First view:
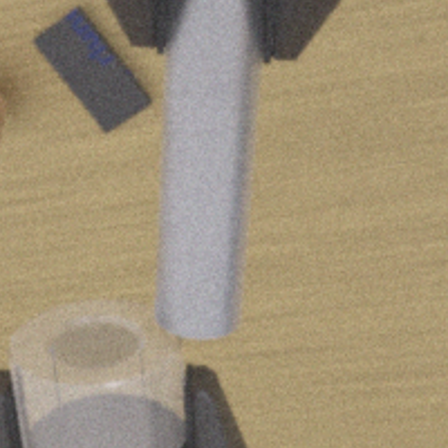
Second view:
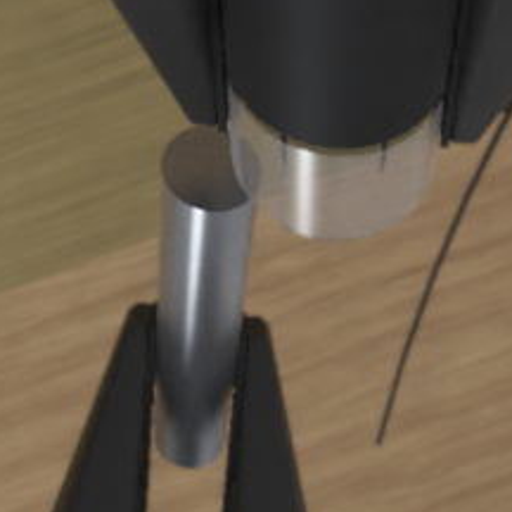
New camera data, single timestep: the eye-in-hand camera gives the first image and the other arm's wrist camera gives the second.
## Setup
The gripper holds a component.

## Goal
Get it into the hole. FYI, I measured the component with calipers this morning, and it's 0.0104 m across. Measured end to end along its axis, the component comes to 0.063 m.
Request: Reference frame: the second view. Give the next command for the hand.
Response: Swing the component's tail end 6° right, pivoting on its leading end. Shift the component 12.6 mm right. Then guide it straight in.
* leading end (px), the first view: [197, 316]
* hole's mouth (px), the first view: [95, 340]
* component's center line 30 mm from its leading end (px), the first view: [213, 71]
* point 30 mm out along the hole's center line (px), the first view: [68, 99]
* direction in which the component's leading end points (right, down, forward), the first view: [-0.10, 0.80, 0.59]
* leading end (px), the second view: [211, 168]
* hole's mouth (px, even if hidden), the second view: [333, 154]
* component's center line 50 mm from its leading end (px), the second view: [193, 392]
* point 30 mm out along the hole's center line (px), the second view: [327, 309]
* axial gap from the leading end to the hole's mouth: 3.2 mm
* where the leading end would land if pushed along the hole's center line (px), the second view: [210, 149]
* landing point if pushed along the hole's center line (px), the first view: [199, 339]

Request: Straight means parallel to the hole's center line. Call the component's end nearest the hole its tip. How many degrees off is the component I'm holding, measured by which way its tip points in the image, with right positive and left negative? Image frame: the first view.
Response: -6°

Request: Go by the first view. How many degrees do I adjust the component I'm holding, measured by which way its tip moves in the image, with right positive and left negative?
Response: 6°
